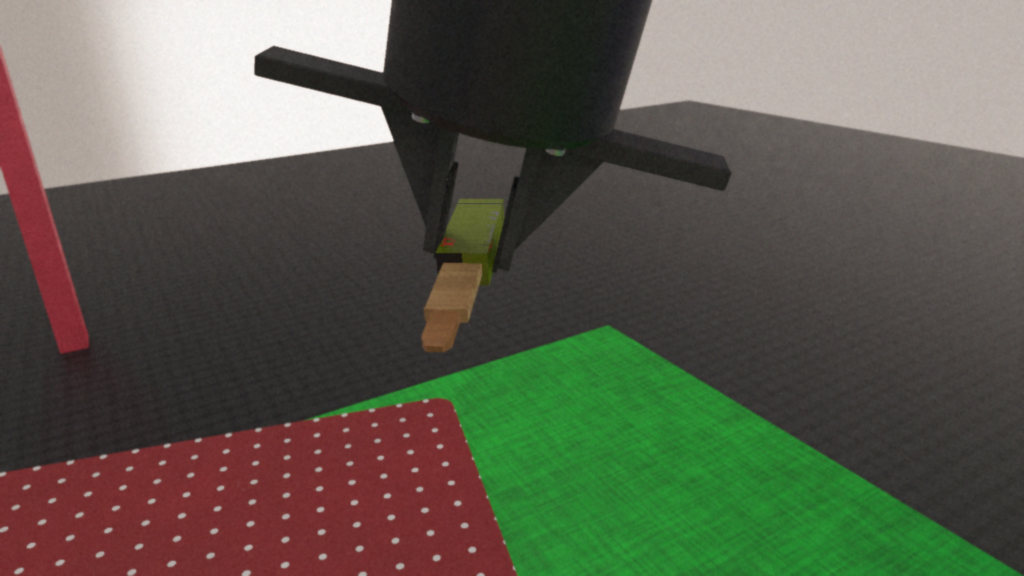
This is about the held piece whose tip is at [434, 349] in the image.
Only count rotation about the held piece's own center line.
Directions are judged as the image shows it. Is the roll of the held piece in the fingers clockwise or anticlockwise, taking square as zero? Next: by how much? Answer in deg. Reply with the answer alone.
Anticlockwise, 15°
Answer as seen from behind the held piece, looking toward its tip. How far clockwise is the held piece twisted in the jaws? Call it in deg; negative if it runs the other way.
15
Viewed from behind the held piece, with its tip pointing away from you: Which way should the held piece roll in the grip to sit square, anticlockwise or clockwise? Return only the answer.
Anticlockwise
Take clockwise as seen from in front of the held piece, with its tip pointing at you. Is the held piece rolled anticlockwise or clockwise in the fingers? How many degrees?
Anticlockwise, 15°
